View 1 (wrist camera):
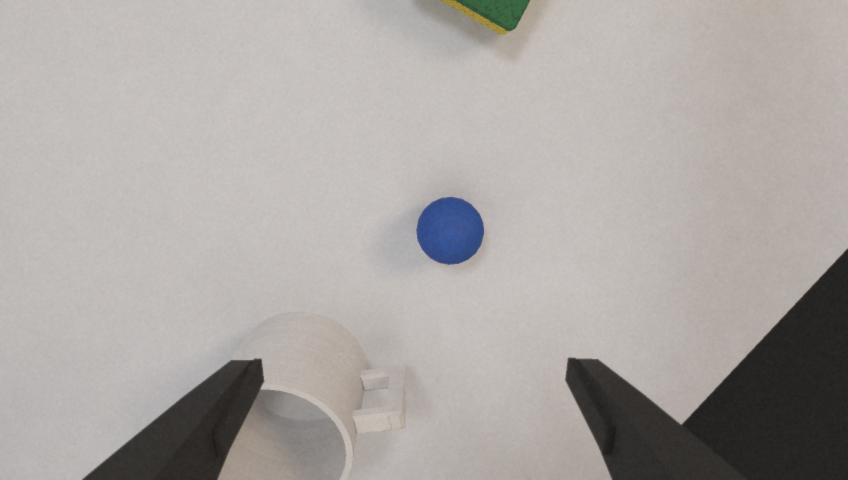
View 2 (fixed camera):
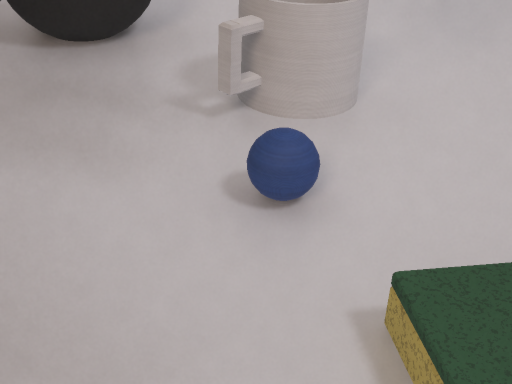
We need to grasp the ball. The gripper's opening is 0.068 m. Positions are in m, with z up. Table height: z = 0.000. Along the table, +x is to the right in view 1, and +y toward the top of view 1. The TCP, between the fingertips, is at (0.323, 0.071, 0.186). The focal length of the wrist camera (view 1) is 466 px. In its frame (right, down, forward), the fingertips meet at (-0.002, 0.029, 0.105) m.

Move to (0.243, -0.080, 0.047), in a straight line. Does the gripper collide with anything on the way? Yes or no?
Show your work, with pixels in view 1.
Path of the gripper's tip: (415, 368) to (287, 448)
Height above the table: 0.186 m to 0.047 m
After 0.192 m, a finger hits the mug at (351, 456).
Answer: Yes
